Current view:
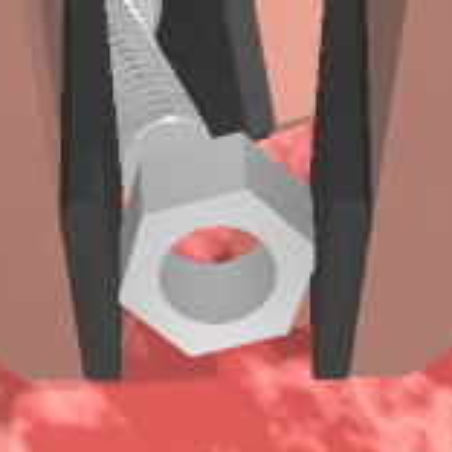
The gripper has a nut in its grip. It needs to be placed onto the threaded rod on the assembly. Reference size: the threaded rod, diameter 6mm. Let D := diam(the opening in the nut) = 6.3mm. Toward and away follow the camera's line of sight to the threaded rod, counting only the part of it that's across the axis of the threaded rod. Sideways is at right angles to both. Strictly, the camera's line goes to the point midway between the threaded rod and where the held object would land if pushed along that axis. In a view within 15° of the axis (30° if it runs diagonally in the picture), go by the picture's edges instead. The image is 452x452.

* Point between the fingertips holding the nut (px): (216, 286)
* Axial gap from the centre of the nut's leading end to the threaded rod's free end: 8 mm
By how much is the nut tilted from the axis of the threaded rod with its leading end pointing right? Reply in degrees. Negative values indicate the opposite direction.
15
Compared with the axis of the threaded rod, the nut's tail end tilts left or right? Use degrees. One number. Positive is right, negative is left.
-15
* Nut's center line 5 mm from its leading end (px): (217, 275)
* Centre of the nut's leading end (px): (213, 216)
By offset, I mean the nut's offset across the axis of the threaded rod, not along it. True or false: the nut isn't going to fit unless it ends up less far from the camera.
False
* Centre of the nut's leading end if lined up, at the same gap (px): (215, 247)
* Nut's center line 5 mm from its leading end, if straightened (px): (243, 269)
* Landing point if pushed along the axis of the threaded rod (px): (165, 133)
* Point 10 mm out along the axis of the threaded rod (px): (225, 264)
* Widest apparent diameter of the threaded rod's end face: 101 px
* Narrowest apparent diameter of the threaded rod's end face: 82 px
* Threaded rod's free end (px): (169, 164)
